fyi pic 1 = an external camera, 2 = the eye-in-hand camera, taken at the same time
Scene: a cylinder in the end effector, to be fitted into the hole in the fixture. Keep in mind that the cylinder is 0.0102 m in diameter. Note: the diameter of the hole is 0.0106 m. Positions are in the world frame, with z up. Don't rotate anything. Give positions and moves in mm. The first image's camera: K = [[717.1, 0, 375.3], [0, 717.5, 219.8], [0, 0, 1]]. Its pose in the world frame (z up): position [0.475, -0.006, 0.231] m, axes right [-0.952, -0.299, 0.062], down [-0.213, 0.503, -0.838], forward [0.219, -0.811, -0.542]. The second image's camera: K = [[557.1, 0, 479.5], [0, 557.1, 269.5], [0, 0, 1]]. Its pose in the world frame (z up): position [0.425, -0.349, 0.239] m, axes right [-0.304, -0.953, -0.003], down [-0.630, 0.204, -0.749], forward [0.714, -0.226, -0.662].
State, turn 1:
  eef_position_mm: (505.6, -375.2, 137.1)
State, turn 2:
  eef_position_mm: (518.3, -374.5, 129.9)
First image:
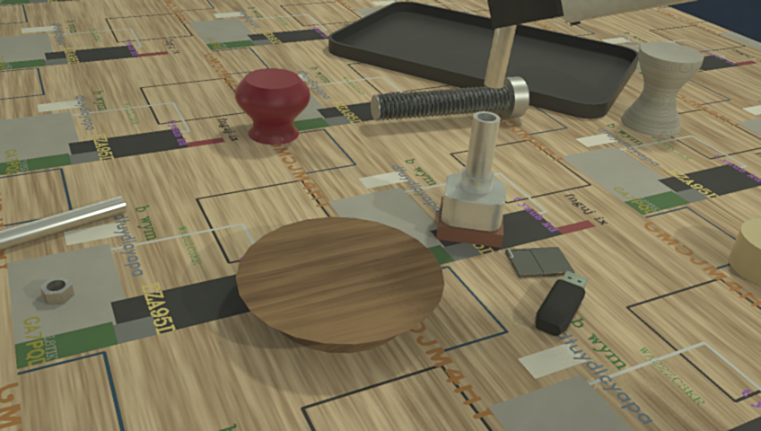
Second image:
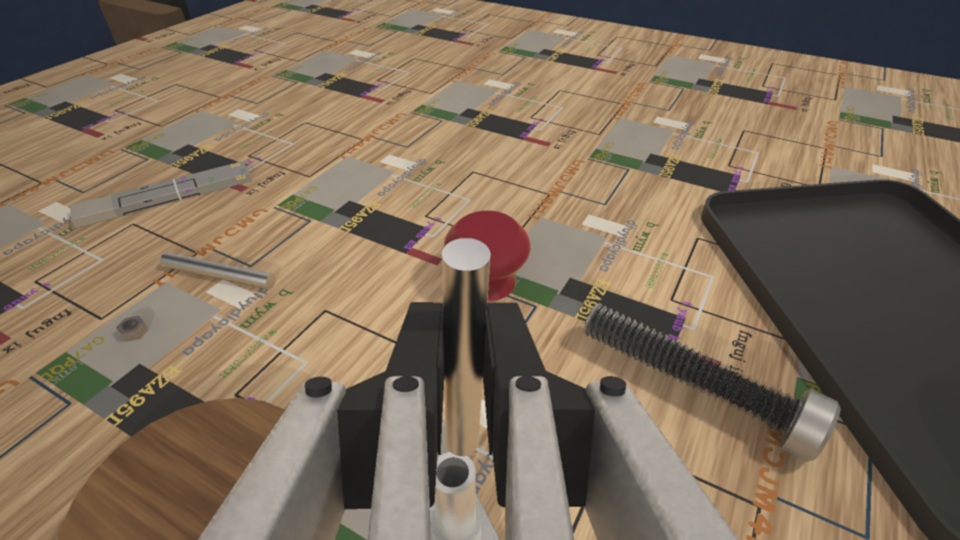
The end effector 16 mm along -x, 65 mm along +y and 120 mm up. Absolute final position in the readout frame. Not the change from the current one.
(502.3, -309.5, 249.9)
